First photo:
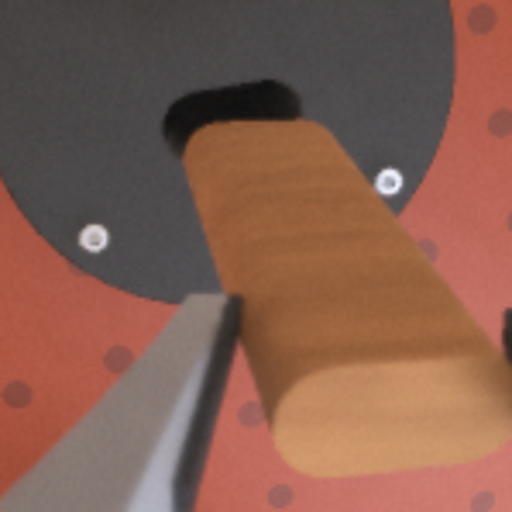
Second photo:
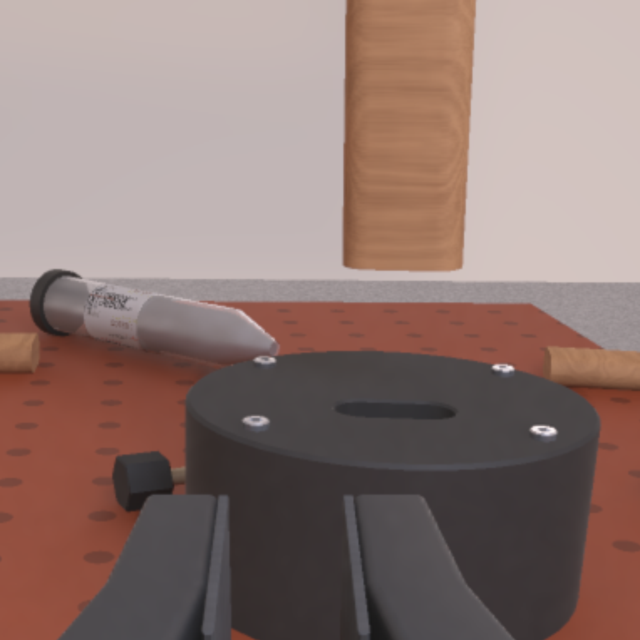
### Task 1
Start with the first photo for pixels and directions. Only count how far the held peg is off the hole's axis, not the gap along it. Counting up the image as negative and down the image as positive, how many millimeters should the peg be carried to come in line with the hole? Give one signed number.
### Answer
+1.9 mm

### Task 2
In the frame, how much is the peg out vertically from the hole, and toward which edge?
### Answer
1.9 mm, toward the top edge

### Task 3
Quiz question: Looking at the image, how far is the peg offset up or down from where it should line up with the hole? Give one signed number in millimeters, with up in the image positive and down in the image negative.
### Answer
+1.9 mm

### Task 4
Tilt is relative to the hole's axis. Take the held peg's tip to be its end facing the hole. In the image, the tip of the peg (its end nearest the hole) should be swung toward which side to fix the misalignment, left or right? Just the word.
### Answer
left

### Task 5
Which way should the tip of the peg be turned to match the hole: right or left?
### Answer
Left

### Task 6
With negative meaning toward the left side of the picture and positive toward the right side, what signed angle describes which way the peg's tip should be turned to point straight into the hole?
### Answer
-2°

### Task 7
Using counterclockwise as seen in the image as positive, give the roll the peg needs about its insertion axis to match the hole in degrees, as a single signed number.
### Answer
8

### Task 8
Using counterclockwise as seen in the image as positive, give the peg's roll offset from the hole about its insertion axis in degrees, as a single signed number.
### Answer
-8
